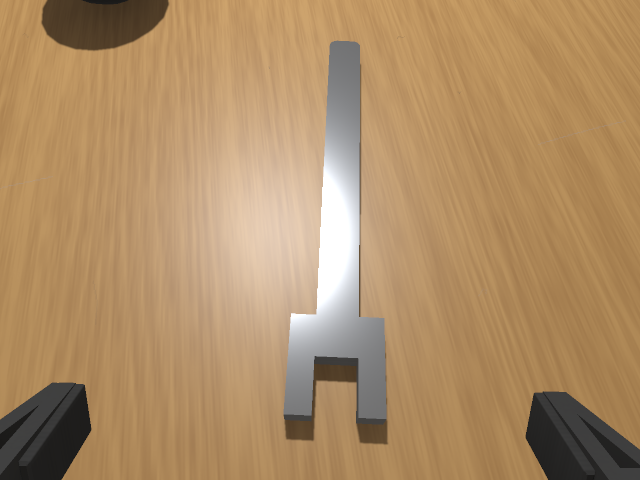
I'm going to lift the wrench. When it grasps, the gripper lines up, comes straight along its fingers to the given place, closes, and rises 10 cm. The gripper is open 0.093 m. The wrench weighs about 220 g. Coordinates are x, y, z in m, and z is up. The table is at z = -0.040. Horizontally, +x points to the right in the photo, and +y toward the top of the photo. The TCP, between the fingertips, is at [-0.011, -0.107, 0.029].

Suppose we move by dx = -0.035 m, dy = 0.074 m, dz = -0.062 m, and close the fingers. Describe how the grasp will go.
A finger hits the wrench on the way in.

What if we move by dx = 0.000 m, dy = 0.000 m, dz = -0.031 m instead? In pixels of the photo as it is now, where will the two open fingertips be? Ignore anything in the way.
[132, 433] and [486, 439]
